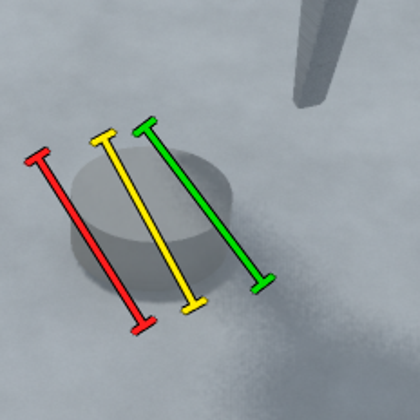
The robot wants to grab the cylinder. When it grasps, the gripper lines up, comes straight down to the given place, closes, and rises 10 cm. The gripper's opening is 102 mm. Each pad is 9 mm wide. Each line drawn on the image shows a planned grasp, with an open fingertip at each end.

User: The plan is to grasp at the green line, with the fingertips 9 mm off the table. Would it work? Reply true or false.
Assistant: false
